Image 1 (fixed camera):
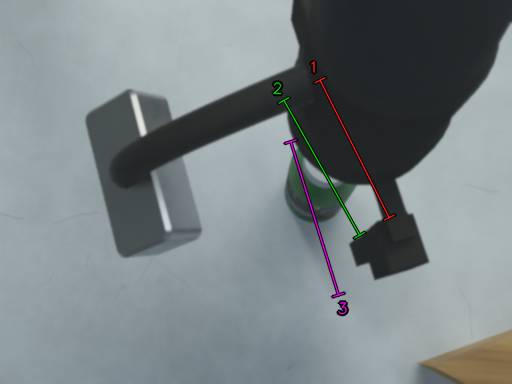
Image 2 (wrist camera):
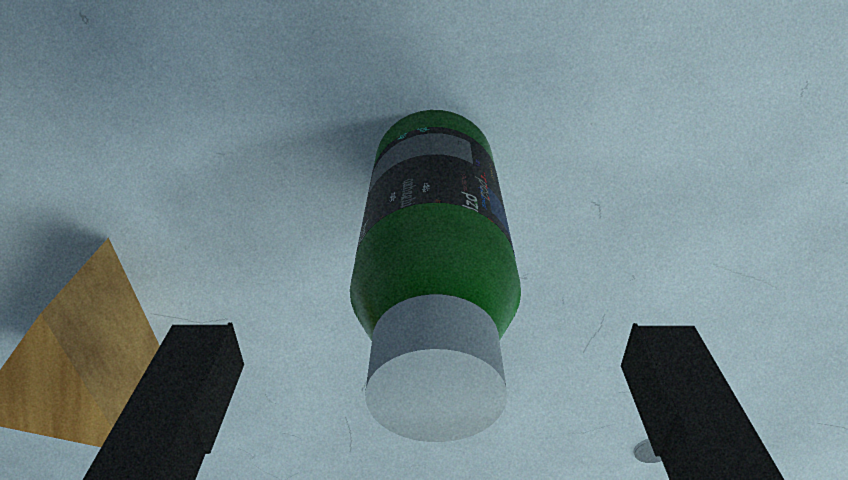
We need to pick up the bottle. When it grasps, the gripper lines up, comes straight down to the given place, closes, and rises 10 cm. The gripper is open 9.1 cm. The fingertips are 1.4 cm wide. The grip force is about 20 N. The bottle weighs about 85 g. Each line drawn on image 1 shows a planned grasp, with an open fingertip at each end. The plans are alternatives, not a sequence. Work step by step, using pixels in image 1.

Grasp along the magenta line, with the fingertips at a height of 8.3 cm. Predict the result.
Open fingertips: (290, 141) and (338, 294)
Way in: clear.
The fingers overlap it by 1.8 cm from their tips.
They only catch its edge, so the first finger pushes it aside.
Answer: A finger catches its edge, and pushes it aside.

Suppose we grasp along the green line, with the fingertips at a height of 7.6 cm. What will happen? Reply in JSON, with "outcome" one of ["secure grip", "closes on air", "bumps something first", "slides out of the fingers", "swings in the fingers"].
Open fingertips: (283, 100) and (359, 235)
Way in: clear.
The fingers overlap it by 2.6 cm from their tips.
Width at the pads: 3.5 cm
Once gripped, the pads press on it about 25° from head-on.
Weight: about 85 g
Center of mass: (320, 179), 0.2 cm horizontally from the middle of where it's gripped
The pads can hold that.
Answer: {"outcome": "secure grip"}
